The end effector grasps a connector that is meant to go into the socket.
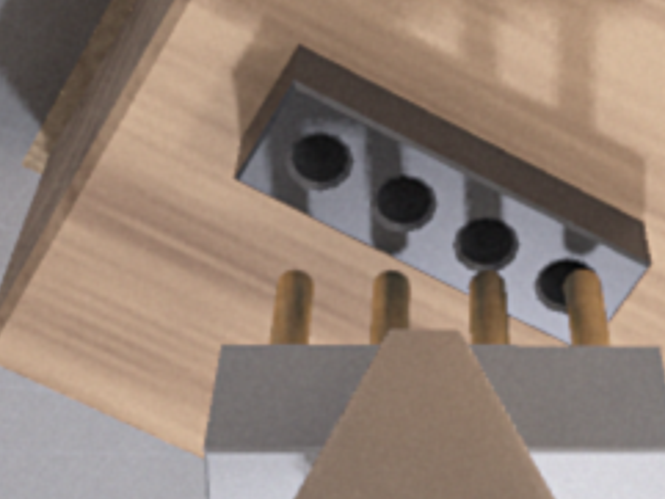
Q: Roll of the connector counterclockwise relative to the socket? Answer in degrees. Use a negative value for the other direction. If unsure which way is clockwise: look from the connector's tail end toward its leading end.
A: +30.0

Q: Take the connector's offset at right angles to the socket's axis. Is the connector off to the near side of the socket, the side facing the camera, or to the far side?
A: far

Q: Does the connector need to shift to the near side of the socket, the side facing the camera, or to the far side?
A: near

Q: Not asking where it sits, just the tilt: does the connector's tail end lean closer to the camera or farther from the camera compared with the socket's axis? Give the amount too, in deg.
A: 0.0 degrees

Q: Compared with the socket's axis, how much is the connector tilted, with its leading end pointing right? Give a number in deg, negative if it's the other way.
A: 0.0

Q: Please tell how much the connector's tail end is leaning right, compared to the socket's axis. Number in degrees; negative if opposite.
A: 0.0
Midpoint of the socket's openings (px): [445, 224]
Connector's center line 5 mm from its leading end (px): [439, 318]
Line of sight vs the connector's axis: 31.9 degrees
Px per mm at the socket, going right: 11.9
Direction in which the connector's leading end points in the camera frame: [0.00, -0.45, 0.89]
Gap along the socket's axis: 3 mm
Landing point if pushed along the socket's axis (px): [439, 267]
